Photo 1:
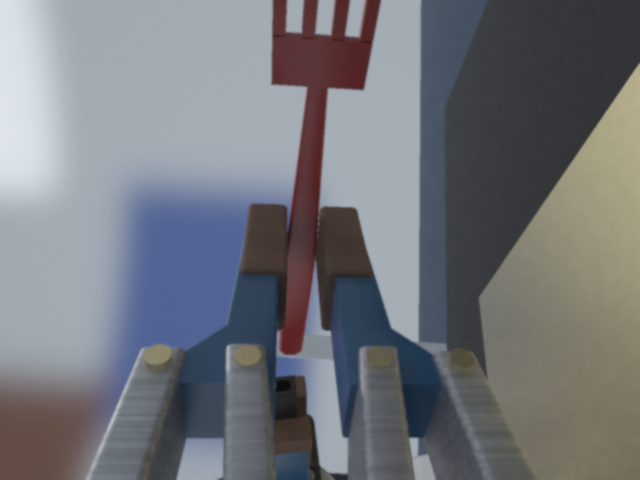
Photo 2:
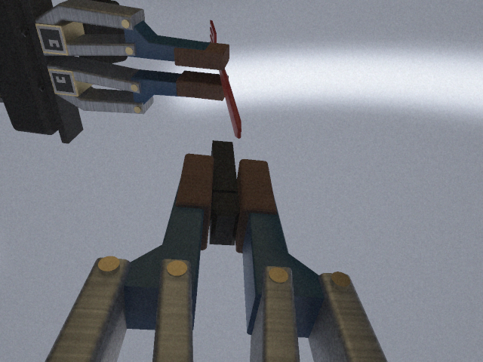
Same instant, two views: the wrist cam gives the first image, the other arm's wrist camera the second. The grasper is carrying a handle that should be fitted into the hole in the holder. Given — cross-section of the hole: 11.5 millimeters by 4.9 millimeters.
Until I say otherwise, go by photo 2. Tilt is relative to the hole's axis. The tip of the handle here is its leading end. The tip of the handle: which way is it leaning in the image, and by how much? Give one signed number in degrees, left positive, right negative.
-4°

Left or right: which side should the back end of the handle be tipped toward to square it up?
Right

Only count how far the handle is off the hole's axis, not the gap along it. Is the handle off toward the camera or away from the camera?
toward the camera

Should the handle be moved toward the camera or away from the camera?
away from the camera

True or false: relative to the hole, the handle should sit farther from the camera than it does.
True

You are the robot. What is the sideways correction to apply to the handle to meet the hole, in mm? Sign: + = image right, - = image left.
-9.2 mm

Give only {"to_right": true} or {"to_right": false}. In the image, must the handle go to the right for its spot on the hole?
{"to_right": false}

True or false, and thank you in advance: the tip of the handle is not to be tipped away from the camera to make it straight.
True

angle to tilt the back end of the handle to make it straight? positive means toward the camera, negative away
-4°
